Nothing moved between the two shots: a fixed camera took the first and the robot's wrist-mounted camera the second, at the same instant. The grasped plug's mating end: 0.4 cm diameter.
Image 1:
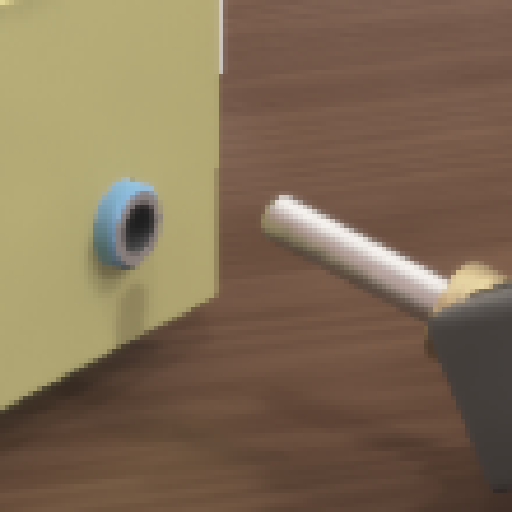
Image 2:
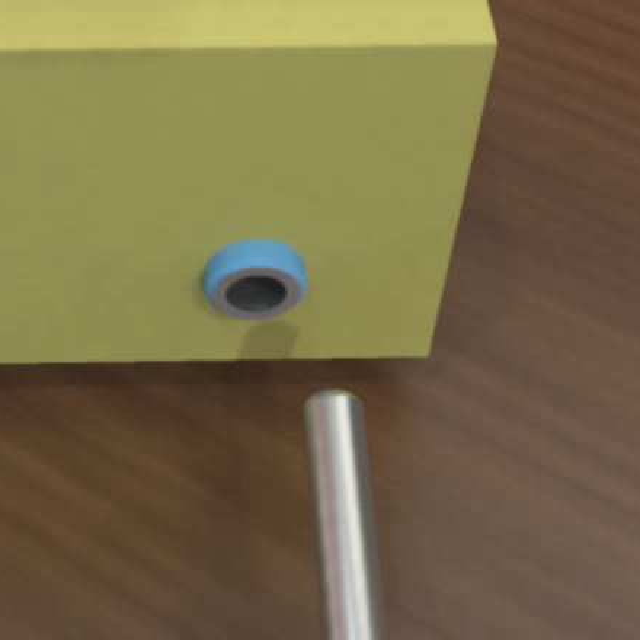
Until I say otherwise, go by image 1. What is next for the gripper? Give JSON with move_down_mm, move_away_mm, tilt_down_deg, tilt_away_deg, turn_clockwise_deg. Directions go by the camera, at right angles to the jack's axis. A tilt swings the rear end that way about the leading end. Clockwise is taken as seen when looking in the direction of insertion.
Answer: {"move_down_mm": 4.0, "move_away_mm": -2.7, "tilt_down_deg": -12, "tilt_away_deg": -6, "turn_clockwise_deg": 0}
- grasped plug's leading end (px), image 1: (271, 214)
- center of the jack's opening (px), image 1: (138, 228)
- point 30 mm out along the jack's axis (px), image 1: (447, 314)
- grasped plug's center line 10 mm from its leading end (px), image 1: (371, 267)
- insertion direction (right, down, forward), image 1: [-0.76, -0.16, 0.63]
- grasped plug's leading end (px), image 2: (331, 397)
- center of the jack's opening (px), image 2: (256, 293)
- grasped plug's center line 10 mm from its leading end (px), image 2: (345, 547)
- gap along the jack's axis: 10.5 mm
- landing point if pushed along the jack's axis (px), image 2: (316, 272)
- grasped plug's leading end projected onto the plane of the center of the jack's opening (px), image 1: (168, 186)
